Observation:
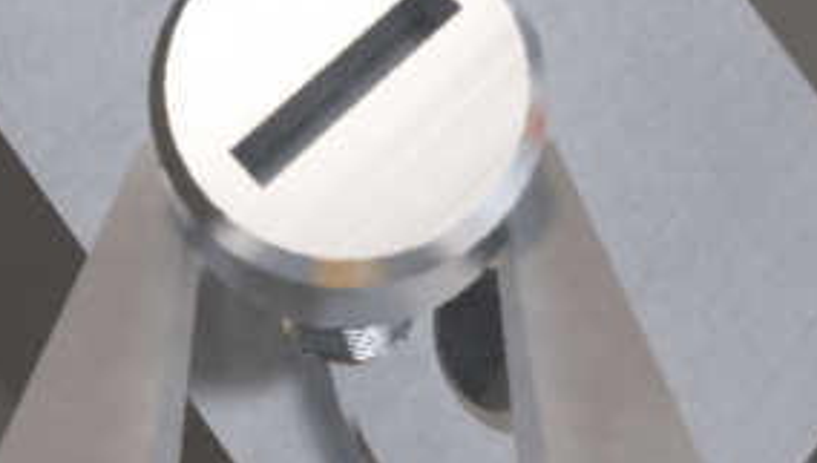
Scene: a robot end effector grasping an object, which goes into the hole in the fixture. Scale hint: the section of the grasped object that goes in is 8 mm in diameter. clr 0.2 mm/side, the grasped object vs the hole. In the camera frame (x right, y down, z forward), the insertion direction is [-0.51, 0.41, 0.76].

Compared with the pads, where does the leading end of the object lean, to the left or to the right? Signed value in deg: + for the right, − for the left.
0
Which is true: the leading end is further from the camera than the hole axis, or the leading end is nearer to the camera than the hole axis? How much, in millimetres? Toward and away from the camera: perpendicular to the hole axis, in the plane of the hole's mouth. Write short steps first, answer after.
Leading end at [348, 294], hole at [511, 336]
Gap along the axis ≈ 2.0 mm
Pushed straight in, it lands at [330, 301]
Its miss has a component of 163.3 px nearer to the camera
Scale that way ≈ 14.51 px/mm
Offset = 163.3 / 14.51 = 11.3 mm
So: nearer, 11.3 mm
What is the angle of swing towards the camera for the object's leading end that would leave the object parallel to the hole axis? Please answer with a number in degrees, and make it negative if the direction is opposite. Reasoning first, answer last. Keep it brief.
Leading end at [348, 294]
30 mm back along its center line: [348, 113]
If it were straight, that would be at [713, 161]
The difference has a component of 267.1 px nearer to the camera
At about 19.08 px/mm, that's 267.1 / 19.08 = 14.0 mm
Its tail end leans asin(14.0 / 30) = 28° that way, so its leading end points further from the camera
So: +28
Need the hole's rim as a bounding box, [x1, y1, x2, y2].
[451, 263, 569, 412]
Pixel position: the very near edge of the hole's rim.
[455, 355]
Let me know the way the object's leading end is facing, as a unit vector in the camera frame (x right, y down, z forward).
[0.00, 0.50, 0.87]
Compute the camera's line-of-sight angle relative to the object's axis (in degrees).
13°
